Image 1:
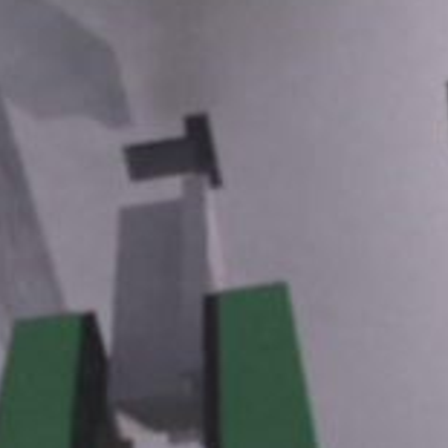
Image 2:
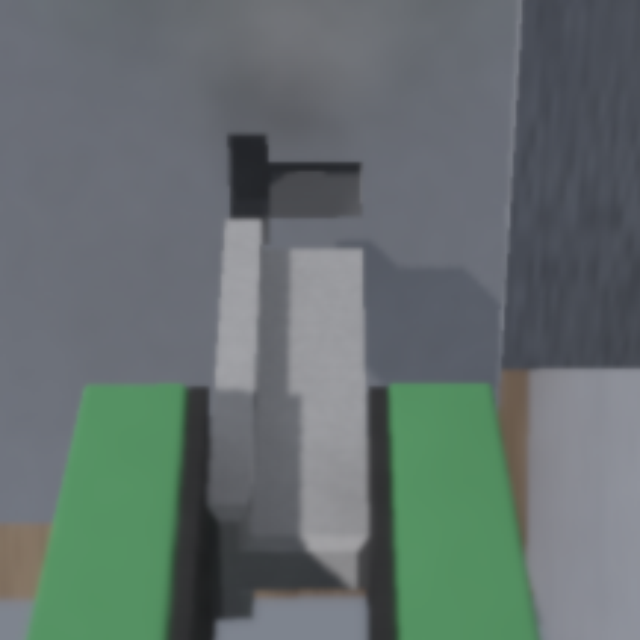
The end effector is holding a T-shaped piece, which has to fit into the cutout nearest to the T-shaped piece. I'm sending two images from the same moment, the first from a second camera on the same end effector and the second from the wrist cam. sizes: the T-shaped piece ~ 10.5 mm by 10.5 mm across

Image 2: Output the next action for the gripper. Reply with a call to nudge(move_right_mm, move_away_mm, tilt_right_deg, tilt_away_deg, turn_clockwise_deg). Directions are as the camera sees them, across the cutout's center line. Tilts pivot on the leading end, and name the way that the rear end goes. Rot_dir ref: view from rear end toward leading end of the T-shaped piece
nudge(0.0, 0.2, 0, 0, 0)
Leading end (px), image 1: (169,214)
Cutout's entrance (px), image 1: (170,157)
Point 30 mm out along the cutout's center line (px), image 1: (166,315)
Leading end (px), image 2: (294,270)
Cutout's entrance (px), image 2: (296,190)
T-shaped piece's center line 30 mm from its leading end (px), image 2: (289,530)
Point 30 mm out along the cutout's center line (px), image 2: (292,423)
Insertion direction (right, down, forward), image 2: [-0.01, -0.62, 0.78]
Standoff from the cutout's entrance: 11.5 mm
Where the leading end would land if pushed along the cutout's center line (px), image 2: (296,188)
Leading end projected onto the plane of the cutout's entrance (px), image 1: (170,158)
